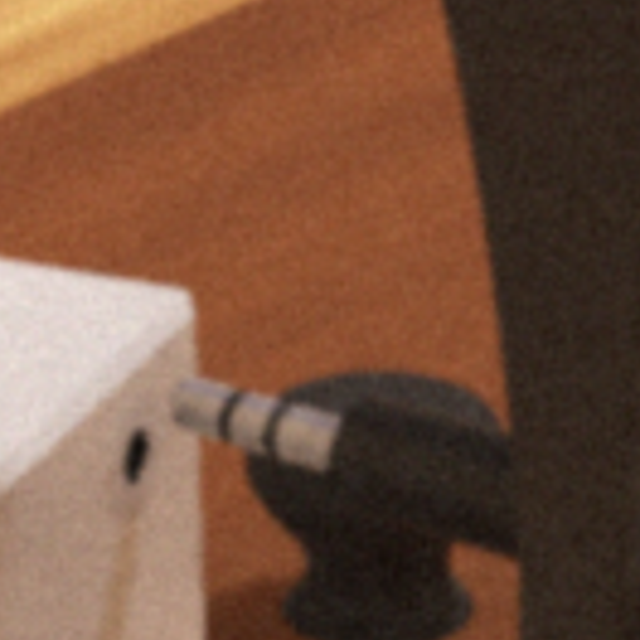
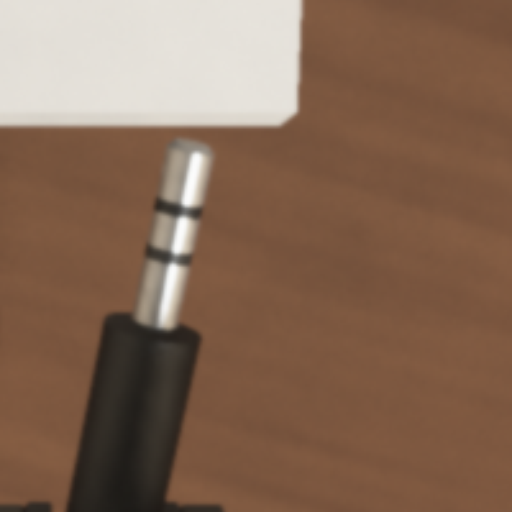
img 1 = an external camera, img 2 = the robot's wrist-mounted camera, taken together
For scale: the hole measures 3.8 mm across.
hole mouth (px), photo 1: [135, 456]
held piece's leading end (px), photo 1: [181, 401]
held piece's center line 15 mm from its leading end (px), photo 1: [372, 456]
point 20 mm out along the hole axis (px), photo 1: [421, 508]
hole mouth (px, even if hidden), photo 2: [143, 114]
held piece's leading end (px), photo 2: [192, 142]
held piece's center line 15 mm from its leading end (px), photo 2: [150, 340]
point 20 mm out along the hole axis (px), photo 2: [141, 375]
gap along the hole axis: 1.7 mm
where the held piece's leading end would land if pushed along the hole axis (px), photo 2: [192, 118]
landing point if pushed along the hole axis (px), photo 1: [157, 397]
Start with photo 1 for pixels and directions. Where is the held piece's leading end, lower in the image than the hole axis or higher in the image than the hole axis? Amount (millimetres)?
4.0 mm higher
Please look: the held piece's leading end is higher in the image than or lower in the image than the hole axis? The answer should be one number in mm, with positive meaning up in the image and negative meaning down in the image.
4.0
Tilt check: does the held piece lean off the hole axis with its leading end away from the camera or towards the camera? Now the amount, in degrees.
10° away
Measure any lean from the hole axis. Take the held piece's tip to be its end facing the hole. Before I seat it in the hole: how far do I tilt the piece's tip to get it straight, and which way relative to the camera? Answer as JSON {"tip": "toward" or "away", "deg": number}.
{"tip": "toward", "deg": 10}
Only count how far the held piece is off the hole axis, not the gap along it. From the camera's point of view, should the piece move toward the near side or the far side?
Toward the near side.
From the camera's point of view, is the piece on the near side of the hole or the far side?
The far side.
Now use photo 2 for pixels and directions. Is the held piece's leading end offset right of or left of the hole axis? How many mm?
3.5 mm right
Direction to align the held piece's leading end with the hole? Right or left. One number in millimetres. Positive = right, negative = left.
-3.5
